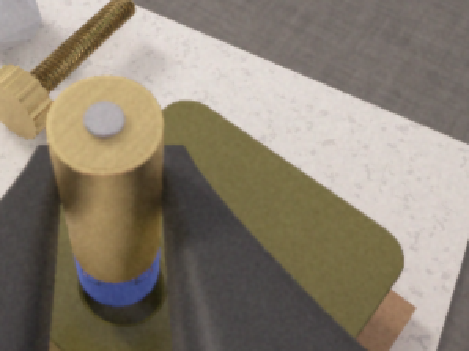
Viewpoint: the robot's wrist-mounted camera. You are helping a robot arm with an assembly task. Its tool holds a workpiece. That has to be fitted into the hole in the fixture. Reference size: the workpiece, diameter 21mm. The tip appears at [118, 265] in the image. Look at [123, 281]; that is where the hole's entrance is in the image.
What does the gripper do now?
Swing the workpiece's top 2 degrees to the right and 4 degrees further from the camera, pivoting on its tip. Shift the workpiece 1.4 mm to the right and 1.4 mm nearer to the camera. Then slide it straight in.

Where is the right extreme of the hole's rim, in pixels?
[164, 283]

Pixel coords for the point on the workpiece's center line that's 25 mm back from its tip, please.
[114, 226]

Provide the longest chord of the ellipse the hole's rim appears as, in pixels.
83

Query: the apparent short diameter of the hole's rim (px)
79

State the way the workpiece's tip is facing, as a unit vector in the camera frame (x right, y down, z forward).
[0.04, 0.59, 0.81]

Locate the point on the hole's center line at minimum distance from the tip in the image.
[123, 271]

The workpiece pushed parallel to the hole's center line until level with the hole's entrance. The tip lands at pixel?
[118, 276]
